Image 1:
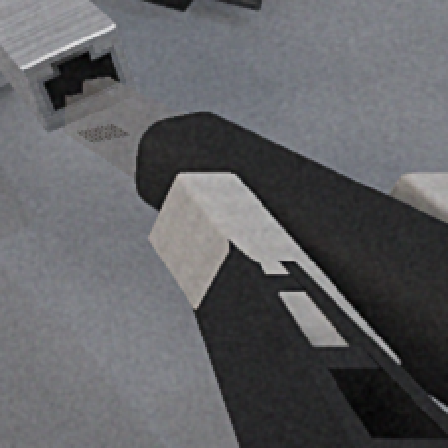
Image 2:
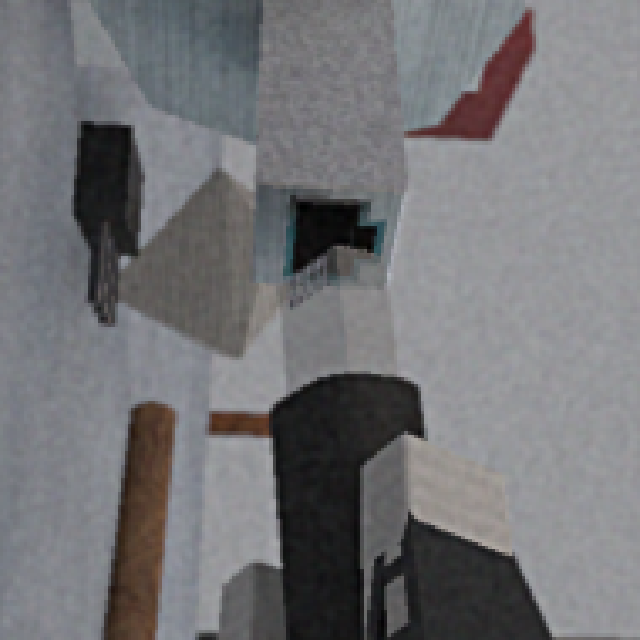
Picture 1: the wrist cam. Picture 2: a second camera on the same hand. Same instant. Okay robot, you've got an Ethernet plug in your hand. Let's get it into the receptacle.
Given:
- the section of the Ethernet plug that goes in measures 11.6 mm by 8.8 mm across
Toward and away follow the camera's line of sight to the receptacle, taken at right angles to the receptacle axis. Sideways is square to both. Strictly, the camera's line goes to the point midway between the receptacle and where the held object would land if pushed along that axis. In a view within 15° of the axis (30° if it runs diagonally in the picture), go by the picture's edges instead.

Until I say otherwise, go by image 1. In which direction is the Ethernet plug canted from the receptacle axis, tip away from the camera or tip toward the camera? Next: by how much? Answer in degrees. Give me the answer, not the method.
away, 2°

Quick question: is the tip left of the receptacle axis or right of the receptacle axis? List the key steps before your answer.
Tip at (92, 108), receptacle at (81, 81)
Gap along the axis ≈ 6.2 mm
Pushed straight in, it lands at (71, 85)
Its miss has a component of 10.0 px left
Scale that way ≈ 5.8 px/mm
Offset = 10.0 / 5.8 = 1.7 mm
=> left

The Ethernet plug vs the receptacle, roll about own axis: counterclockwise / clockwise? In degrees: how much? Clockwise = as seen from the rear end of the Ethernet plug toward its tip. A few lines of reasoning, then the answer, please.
Across its tip, its midline runs from (91, 133) to (94, 84)
Matched to the receptacle, that would run from (101, 128) to (83, 89)
So it's rolled about 29° clockwise
=> clockwise, 29°

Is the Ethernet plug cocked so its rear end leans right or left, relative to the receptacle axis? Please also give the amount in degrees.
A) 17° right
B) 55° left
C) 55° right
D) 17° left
A
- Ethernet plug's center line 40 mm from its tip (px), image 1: (393, 279)
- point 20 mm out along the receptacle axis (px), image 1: (162, 168)
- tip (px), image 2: (329, 269)
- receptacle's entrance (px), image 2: (325, 240)
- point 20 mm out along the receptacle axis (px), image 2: (327, 380)
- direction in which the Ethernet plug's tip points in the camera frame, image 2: [-0.11, -0.92, 0.38]
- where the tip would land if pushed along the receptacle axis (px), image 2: (329, 229)

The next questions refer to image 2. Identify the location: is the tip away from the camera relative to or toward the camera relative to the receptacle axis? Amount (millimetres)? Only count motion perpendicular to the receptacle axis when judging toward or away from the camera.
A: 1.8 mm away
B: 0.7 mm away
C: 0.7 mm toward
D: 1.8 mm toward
D

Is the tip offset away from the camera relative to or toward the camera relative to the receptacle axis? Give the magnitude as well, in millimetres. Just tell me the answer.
toward, 1.8 mm
